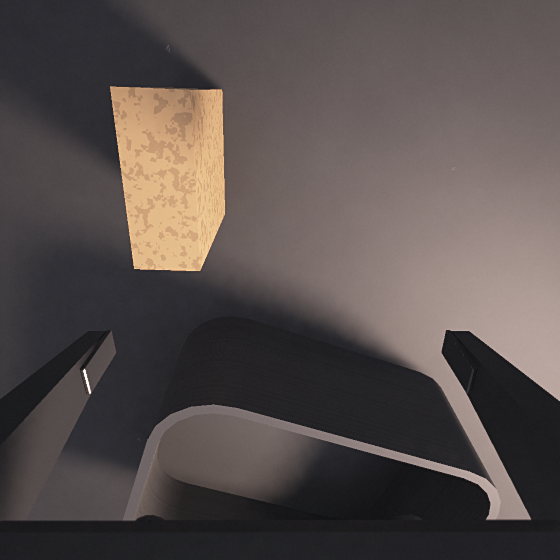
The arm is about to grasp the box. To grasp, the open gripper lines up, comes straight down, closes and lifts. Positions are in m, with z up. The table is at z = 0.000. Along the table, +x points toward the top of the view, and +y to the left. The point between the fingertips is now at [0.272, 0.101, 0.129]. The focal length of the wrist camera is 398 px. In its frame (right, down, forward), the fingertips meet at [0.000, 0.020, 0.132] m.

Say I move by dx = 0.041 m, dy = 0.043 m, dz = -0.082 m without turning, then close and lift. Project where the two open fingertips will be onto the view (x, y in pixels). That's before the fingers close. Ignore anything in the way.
[71, 170] and [302, 170]

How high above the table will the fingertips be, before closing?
0.047 m

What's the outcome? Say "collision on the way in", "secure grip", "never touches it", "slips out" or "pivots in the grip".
secure grip
